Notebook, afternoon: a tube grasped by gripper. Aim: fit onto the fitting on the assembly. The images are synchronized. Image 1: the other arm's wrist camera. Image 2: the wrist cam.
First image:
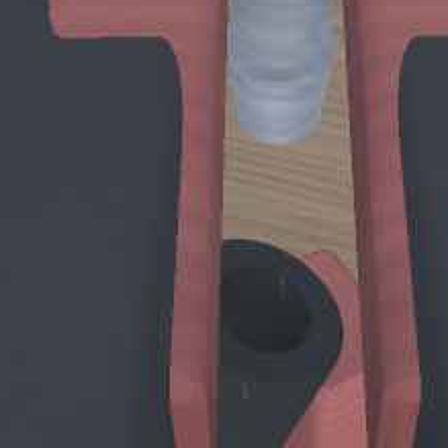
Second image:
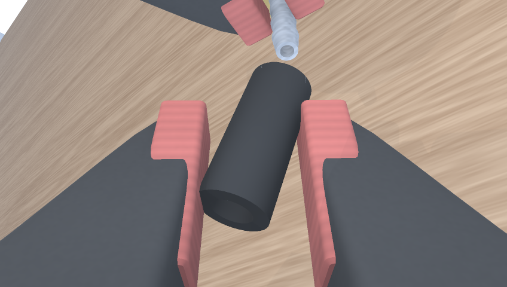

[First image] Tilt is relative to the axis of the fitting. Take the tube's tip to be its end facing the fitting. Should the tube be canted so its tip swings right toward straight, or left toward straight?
Left

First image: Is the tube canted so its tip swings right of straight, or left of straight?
Right

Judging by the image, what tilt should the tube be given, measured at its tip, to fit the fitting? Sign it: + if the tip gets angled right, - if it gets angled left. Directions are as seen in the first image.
-19°

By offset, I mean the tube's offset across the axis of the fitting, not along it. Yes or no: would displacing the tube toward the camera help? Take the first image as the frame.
No

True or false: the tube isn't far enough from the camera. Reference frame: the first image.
True

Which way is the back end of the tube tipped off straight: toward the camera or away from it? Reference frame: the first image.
The back end is tipped toward the camera.

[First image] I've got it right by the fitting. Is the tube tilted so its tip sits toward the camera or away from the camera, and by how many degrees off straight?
Tip away from the camera, 5°

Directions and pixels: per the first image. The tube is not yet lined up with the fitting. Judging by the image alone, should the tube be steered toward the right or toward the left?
Toward the right

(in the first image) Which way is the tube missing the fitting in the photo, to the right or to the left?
It's missing it to the left.

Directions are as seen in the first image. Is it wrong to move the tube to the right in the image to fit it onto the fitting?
No
